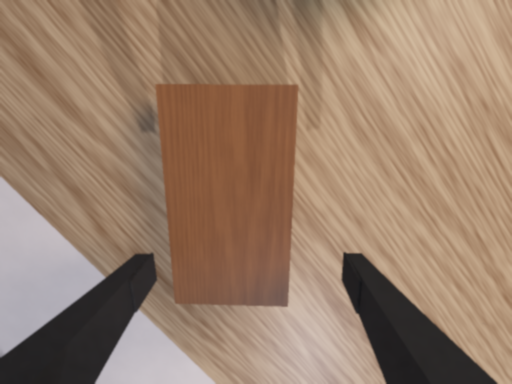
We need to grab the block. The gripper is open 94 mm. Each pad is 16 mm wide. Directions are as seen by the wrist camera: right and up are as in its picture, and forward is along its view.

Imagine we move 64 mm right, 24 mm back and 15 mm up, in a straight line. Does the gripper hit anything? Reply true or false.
false

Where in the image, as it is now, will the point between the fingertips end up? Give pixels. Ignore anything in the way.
(399, 246)
